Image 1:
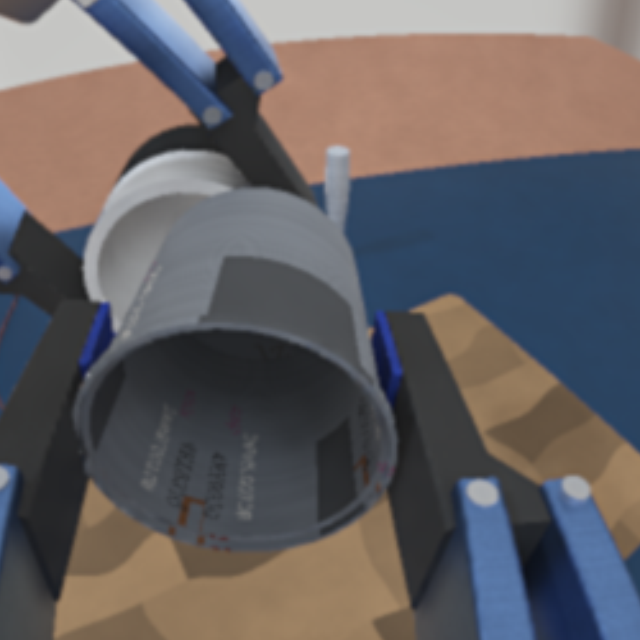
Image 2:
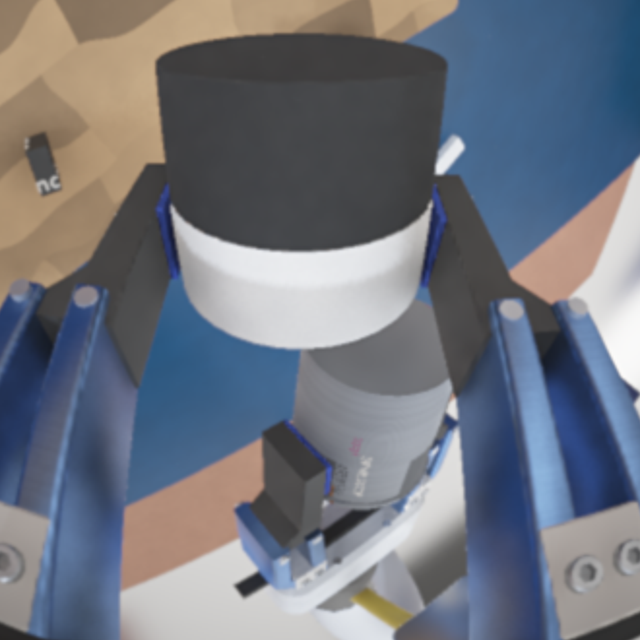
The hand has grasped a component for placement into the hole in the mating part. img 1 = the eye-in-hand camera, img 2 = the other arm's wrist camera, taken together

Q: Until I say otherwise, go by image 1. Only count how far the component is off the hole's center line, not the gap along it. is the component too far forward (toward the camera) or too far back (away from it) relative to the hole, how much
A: too far forward, 16 mm
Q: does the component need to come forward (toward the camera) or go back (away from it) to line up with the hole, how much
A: back, 16 mm
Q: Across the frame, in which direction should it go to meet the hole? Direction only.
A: left
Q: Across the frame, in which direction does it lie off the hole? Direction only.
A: right
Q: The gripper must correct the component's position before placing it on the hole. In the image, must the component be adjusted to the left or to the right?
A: To the left
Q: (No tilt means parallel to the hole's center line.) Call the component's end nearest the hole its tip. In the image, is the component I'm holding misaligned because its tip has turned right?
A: Yes
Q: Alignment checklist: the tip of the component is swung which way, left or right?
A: right
